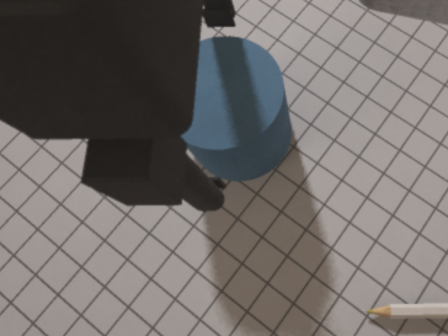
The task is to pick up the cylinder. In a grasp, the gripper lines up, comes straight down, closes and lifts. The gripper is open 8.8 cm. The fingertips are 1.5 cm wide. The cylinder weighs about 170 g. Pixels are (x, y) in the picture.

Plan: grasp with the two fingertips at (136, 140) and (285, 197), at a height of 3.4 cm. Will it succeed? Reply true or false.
false
